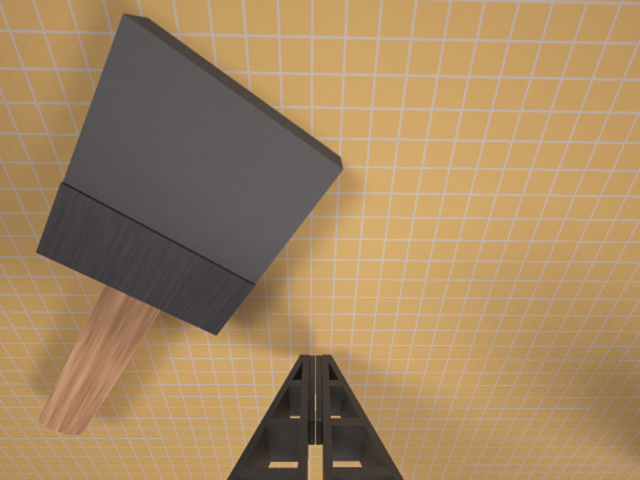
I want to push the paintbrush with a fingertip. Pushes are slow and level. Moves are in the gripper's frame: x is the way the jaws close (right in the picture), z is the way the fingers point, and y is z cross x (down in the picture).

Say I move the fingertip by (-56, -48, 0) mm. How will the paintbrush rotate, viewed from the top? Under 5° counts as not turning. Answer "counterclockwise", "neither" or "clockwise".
neither

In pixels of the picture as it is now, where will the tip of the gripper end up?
(136, 262)

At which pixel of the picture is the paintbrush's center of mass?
(152, 267)

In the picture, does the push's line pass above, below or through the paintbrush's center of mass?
Through it

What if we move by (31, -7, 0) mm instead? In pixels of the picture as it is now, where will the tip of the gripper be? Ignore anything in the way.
(397, 354)

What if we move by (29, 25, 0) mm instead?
(383, 407)
